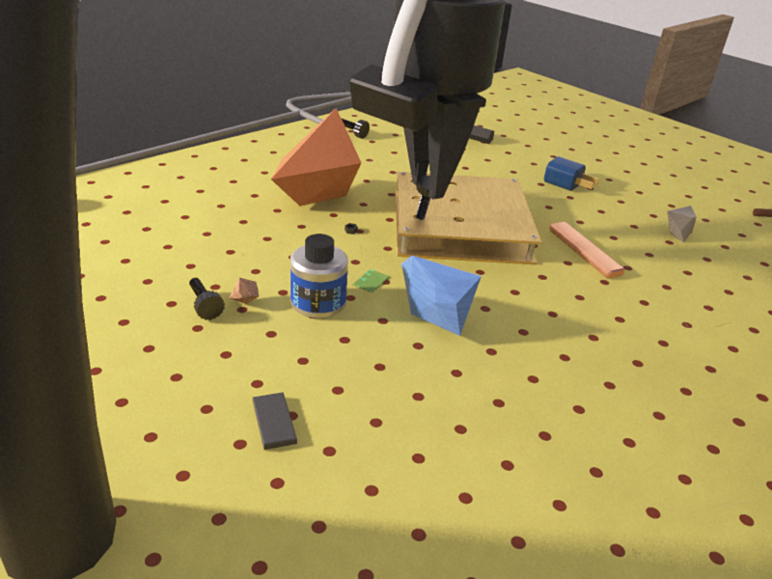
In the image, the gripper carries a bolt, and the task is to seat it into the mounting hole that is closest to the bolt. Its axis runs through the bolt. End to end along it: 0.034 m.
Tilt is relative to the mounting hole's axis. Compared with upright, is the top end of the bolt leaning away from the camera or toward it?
toward
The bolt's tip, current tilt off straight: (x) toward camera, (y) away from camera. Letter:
y
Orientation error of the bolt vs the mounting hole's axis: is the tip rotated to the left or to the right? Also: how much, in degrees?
left, 8°
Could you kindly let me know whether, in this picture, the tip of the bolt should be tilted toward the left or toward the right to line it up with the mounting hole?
The tip should be tilted toward the right.
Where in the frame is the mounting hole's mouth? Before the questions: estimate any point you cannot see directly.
(418, 216)
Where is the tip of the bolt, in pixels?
(420, 217)
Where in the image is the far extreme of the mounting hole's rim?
(418, 214)
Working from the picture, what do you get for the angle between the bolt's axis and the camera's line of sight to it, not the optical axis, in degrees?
53°
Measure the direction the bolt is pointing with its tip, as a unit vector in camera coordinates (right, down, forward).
[-0.19, 0.69, 0.70]
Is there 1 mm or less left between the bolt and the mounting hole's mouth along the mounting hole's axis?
yes
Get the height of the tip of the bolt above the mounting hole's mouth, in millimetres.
0.9 mm
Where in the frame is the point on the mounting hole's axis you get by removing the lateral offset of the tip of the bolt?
(418, 215)
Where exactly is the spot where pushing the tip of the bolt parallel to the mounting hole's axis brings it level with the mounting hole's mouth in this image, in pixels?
(420, 218)
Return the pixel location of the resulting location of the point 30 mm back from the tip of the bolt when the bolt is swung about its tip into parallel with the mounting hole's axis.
(424, 183)
